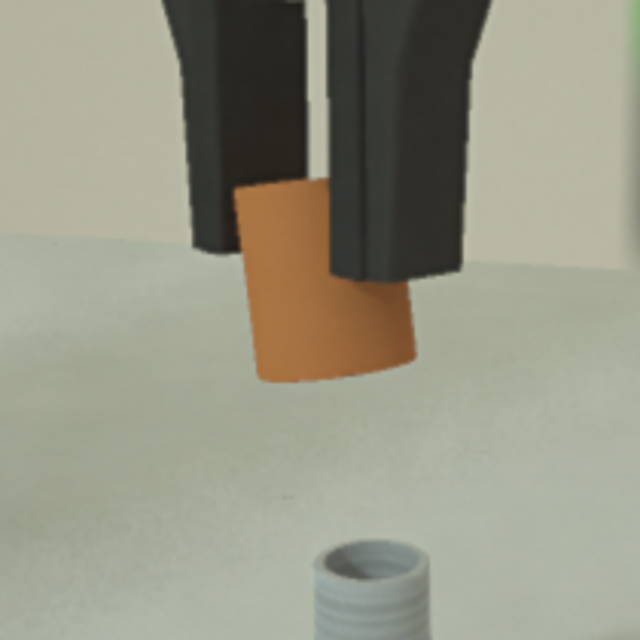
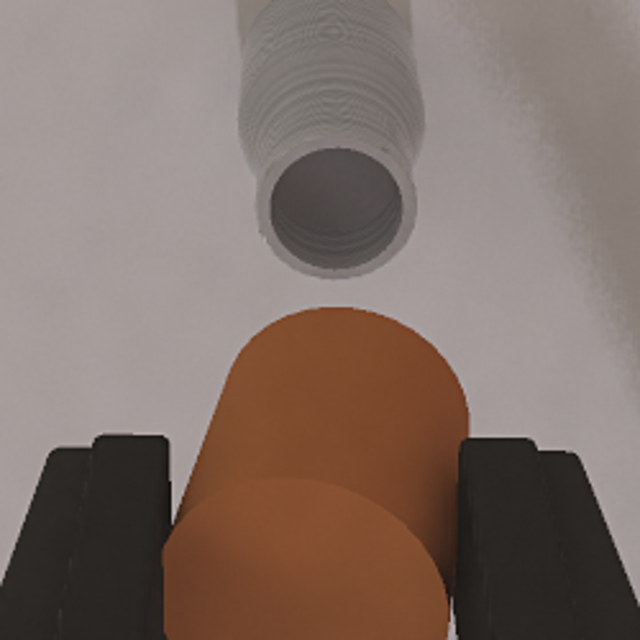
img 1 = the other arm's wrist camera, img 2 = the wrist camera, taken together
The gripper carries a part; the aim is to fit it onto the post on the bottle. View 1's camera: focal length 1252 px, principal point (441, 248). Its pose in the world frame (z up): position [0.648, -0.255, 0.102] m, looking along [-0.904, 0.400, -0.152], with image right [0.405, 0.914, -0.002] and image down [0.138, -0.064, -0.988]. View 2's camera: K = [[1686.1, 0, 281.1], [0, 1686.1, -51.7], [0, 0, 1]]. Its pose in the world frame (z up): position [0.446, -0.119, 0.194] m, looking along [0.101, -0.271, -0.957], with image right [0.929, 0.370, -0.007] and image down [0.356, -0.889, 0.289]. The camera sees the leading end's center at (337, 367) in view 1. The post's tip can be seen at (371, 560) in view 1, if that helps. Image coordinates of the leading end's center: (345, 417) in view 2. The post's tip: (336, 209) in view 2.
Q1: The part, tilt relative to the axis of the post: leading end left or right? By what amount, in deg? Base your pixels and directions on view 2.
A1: 9° right

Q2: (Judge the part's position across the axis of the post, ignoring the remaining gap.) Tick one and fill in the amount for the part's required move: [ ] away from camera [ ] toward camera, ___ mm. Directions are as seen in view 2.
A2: Toward camera, 6.2 mm

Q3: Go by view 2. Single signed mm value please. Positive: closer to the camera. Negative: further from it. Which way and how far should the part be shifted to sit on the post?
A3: 6.2
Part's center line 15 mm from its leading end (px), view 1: (325, 263)
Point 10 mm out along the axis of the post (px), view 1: (370, 496)
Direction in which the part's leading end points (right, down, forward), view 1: [0.12, 0.99, 0.04]
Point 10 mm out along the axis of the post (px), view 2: (338, 251)
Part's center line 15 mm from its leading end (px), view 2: (322, 515)
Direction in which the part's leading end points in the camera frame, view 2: [0.17, -0.29, 0.94]
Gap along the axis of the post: 30.7 mm
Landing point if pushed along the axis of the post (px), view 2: (337, 261)
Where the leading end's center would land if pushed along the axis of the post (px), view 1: (340, 572)

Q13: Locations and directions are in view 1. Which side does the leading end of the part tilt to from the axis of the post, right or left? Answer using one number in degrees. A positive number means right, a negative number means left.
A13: 6
